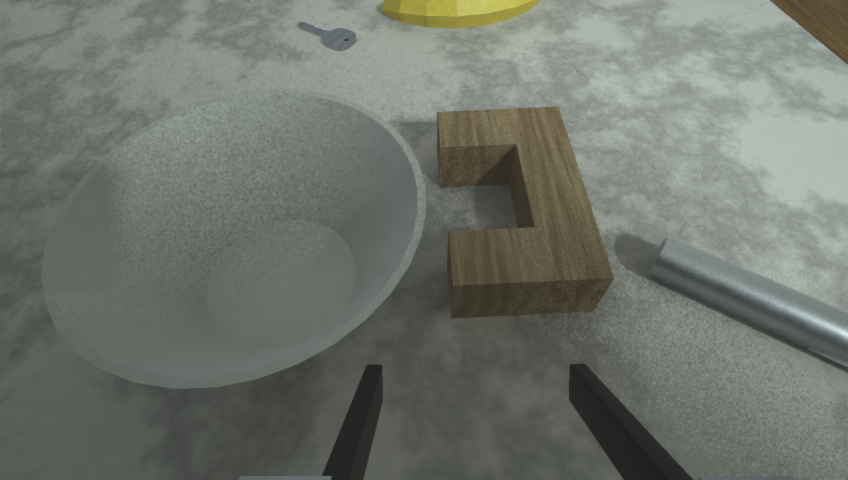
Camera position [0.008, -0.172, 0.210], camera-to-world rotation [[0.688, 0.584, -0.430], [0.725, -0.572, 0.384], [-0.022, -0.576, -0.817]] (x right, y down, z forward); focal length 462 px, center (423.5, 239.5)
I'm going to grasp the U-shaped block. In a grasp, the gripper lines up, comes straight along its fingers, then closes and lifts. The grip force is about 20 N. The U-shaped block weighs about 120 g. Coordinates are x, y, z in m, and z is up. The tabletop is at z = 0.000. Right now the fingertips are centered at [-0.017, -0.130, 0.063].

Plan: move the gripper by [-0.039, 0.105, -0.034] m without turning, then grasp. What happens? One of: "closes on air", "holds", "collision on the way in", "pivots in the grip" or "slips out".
holds

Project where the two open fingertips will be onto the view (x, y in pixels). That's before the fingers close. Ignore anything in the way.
[497, 205] and [615, 204]

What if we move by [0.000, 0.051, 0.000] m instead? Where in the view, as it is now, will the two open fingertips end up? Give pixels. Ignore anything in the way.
[490, 284] and [654, 283]

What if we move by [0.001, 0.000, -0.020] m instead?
[390, 402] and [558, 402]

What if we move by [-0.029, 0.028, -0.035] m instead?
[396, 315] and [533, 314]

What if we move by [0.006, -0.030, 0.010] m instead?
[311, 462] and [530, 462]

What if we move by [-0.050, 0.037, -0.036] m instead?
[380, 274] and [509, 273]

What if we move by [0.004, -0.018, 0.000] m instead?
[346, 433] and [543, 432]

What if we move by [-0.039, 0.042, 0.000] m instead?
[400, 236] and [551, 234]
